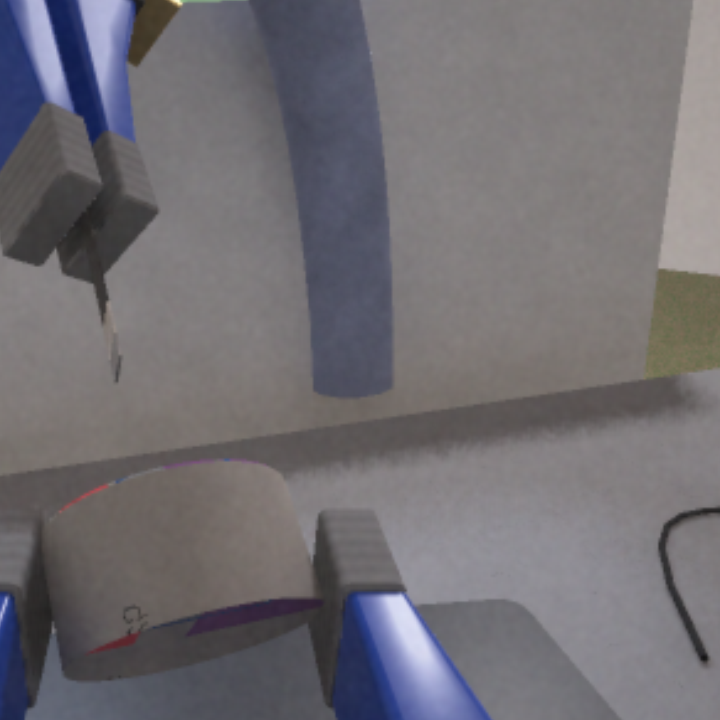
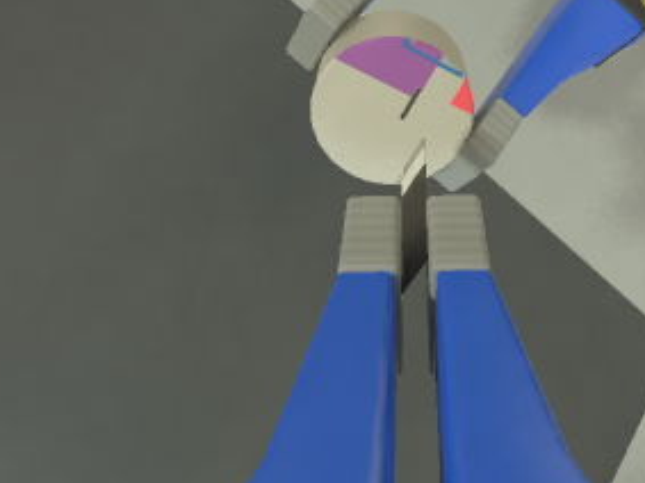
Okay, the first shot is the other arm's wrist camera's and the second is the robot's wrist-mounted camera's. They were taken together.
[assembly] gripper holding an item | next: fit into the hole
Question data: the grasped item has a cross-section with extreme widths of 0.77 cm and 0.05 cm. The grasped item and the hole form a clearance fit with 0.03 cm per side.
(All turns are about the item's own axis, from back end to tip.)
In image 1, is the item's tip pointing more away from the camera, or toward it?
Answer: toward
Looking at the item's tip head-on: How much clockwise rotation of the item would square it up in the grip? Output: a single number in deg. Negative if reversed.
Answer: 30.2
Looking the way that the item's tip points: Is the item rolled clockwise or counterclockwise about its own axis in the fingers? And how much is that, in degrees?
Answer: clockwise, 30.2°
